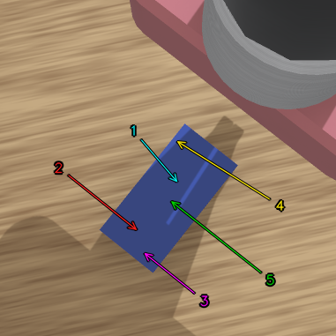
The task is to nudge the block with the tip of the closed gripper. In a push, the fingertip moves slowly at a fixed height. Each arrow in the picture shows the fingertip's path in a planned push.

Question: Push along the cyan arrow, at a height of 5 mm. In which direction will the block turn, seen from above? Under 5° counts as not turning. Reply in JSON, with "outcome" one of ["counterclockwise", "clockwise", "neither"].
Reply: {"outcome": "clockwise"}
